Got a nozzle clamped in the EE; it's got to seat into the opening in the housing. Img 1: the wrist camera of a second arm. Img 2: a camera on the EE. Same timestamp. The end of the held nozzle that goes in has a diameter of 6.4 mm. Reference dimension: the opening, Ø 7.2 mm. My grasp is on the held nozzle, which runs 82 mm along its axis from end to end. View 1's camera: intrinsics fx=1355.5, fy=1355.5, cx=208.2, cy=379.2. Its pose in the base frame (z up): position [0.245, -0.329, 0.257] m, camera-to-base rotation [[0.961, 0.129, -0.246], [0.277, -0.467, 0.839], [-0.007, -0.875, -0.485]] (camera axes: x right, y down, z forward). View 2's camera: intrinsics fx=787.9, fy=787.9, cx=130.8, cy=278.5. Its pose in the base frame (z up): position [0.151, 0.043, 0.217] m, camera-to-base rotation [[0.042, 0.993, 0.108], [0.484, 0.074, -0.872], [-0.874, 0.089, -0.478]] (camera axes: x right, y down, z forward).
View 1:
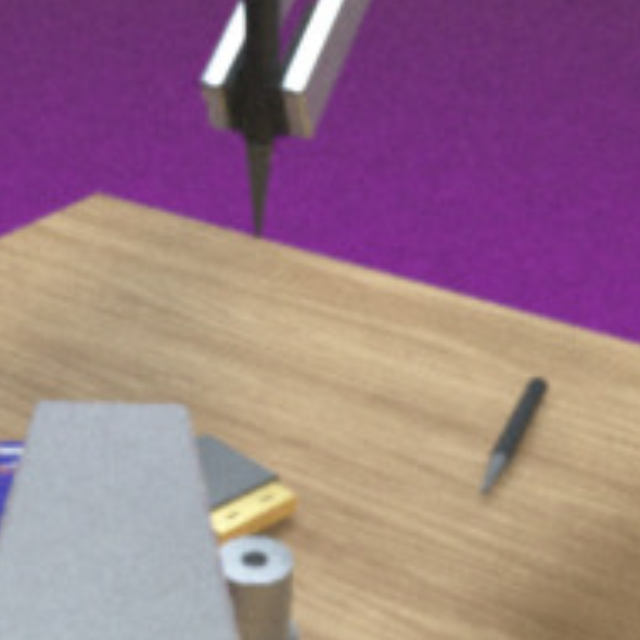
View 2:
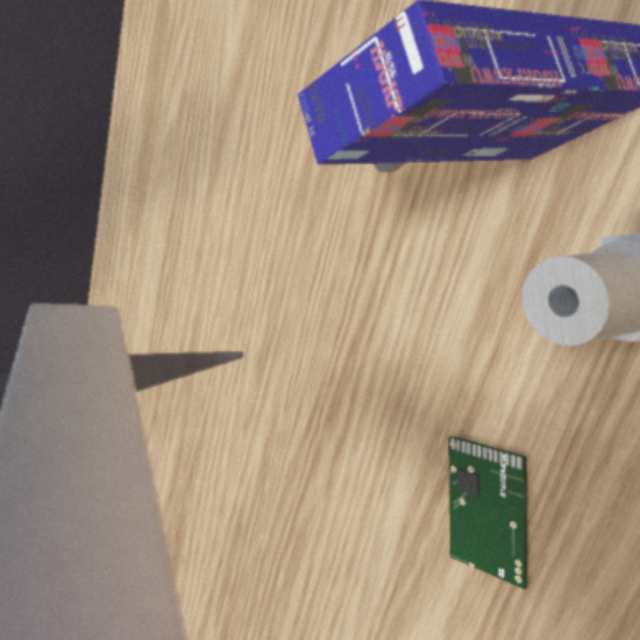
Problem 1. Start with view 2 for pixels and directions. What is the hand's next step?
It's lined up and straight, so slide it straight in.
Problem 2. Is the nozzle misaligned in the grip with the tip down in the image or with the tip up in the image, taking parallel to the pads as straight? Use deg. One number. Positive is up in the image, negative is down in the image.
+2
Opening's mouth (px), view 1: (254, 559)
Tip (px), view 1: (258, 238)
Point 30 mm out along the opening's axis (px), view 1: (255, 458)
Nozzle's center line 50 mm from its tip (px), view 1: (261, 8)
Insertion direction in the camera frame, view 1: [0.01, 0.87, 0.48]
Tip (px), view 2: (241, 354)
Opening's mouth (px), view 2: (563, 301)
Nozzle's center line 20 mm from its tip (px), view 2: (136, 372)
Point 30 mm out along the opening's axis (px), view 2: (471, 316)
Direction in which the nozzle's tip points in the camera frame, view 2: [0.87, -0.09, 0.48]
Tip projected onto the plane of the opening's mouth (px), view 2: (563, 301)
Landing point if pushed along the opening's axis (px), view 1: (254, 559)
